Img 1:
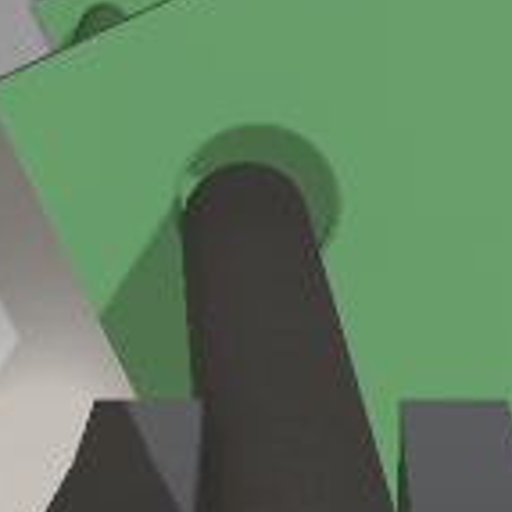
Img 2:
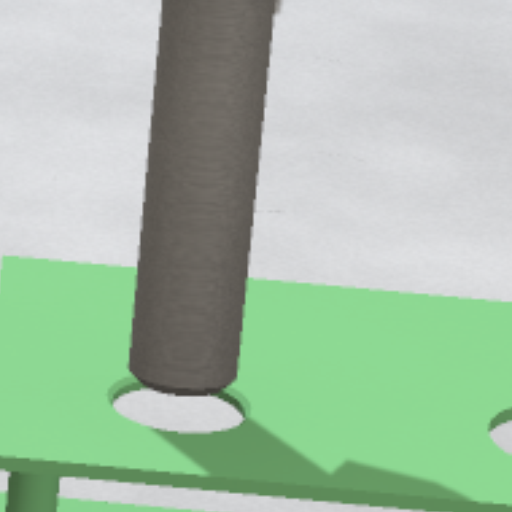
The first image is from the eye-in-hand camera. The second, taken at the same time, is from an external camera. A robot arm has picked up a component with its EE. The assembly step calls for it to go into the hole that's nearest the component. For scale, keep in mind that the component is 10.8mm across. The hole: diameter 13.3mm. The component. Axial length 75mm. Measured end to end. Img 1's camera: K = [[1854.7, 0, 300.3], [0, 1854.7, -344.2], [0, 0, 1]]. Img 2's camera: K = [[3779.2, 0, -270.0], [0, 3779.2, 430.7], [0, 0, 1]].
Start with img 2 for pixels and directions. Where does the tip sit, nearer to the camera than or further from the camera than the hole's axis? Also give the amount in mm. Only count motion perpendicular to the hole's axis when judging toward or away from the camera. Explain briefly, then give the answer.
Img 2: tip at (181, 383), hole at (179, 401)
Img 1: tip at (244, 221), hole at (256, 205)
Let g be the gap along the axis, d the offset away from img 2's camera, and s the offset to the right in img 2
s ≈ 0.0 mm
In img 2 it looks 1.9 mm out along the axis: 0.91 g + 0.41 d = 1.9
In img 1 it looks -1.0 mm across the axis (right is positive): 0.89 d + 0.45 s = -1.0
Solving: g = 2.6 mm, d = -1.1 mm
Answer: 1.1 mm nearer

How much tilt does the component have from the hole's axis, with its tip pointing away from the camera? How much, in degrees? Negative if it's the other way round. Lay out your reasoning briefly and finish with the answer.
Tip at (181, 383)
30 mm back along its center line: (210, 90)
If it were straight, that would be at (214, 99)
The difference has a component of 10.8 px further from the camera
At about 3.47 px/mm, that's 10.8 / 3.47 = 3.1 mm
Its tail end leans asin(3.1 / 30) = 6° that way, so its tip points nearer to the camera
Answer: -6

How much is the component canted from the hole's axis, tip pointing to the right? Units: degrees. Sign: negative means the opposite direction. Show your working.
Tip at (181, 383)
30 mm back along its center line: (210, 90)
If it were straight, that would be at (214, 99)
The difference has a component of 5.6 px to the left
At about 10.42 px/mm, that's 5.6 / 10.42 = 0.5 mm
Its tail end leans asin(0.5 / 30) = 1° that way, so its tip points to the right
Answer: 1
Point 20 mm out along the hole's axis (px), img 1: (250, 303)
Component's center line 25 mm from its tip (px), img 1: (264, 334)
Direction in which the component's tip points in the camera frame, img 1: [-0.09, -0.02, 1.00]
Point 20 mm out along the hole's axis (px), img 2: (200, 216)
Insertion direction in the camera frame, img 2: [-0.06, 0.90, 0.42]
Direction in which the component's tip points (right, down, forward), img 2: [-0.05, 0.94, 0.33]
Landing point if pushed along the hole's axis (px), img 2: (178, 406)
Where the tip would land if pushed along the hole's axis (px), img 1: (245, 210)

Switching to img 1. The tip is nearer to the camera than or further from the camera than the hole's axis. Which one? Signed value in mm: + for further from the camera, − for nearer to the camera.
0.5
